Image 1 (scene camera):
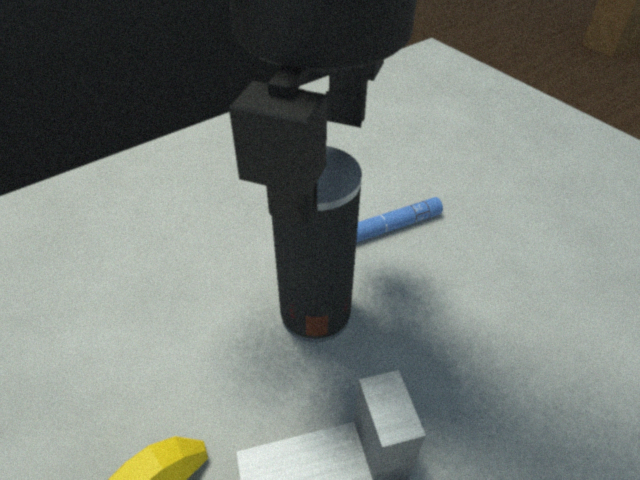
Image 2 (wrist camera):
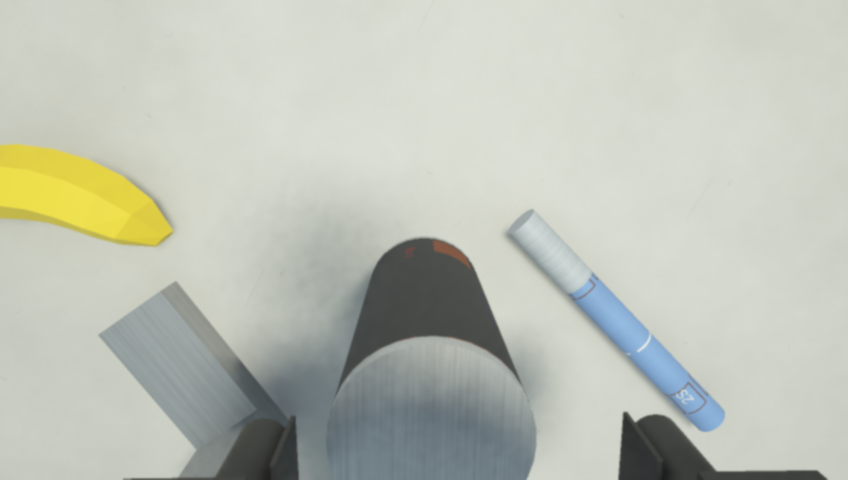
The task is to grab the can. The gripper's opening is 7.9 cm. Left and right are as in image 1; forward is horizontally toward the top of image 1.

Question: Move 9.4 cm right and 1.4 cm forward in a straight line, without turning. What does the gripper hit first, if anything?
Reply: Nothing
